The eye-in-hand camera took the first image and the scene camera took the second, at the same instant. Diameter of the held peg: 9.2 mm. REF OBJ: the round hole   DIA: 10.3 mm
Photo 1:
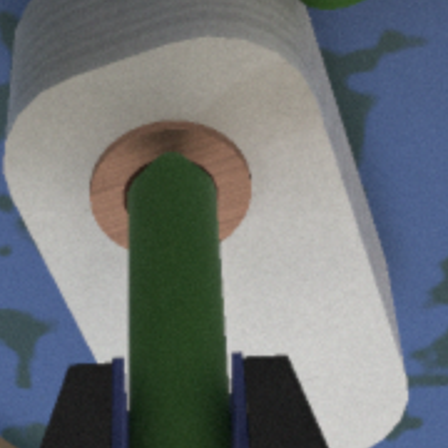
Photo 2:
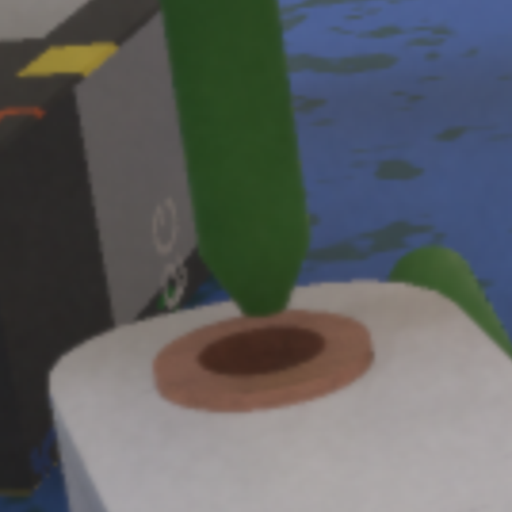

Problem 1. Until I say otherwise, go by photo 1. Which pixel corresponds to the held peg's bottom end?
(170, 166)
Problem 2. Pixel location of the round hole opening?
(170, 196)
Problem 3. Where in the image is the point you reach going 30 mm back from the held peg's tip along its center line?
(177, 360)
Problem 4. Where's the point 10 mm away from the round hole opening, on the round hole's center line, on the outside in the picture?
(171, 255)
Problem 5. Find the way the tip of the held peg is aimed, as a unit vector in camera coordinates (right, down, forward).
[0.08, -0.74, 0.67]
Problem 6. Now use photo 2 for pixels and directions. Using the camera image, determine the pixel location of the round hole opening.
(261, 350)
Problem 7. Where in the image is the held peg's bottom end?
(264, 309)
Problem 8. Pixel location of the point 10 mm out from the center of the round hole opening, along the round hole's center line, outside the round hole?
(243, 232)
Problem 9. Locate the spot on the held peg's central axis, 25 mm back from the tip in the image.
(220, 12)
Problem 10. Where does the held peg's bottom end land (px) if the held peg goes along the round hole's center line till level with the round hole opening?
(267, 327)
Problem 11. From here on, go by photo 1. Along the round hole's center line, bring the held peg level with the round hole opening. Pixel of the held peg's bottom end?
(170, 157)
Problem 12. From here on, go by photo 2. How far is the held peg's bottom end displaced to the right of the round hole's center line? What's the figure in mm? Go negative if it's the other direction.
+1
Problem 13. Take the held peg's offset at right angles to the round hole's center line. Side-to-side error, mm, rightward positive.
1 mm
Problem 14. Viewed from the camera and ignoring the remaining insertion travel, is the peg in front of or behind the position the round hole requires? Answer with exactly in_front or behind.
behind
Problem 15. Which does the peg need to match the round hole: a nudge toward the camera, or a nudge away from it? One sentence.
It needs a nudge toward the camera.
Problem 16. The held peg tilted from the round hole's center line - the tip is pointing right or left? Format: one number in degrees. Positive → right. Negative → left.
0
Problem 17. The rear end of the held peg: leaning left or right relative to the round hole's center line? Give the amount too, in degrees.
0°
